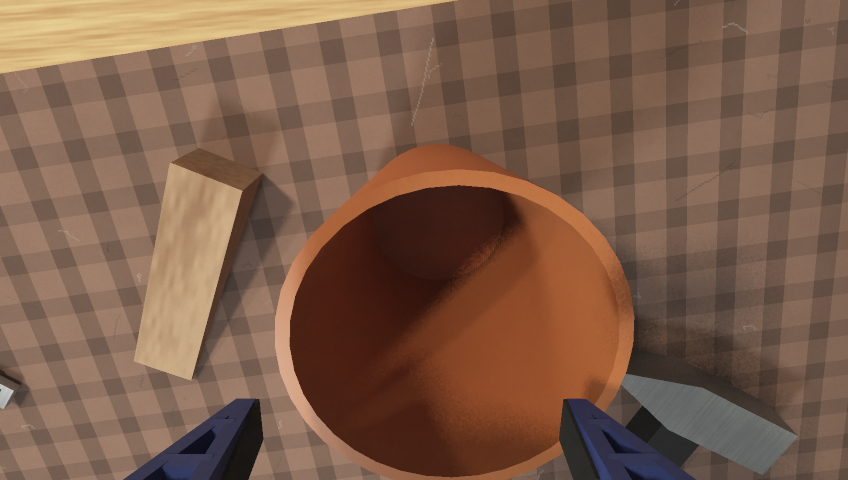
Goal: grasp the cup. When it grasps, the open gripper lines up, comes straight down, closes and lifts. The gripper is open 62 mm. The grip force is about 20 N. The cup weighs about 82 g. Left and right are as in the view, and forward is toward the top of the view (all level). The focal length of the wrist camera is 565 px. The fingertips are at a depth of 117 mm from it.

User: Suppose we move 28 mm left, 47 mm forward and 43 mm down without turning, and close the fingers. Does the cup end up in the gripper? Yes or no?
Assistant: No

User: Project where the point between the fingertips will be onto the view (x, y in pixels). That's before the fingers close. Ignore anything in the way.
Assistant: [298, 154]

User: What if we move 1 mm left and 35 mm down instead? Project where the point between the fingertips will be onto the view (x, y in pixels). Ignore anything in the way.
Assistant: [408, 335]

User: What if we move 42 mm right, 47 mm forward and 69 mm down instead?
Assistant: [555, 135]

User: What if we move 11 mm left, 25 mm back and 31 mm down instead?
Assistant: [372, 423]

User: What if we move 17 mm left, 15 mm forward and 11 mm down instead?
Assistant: [333, 329]
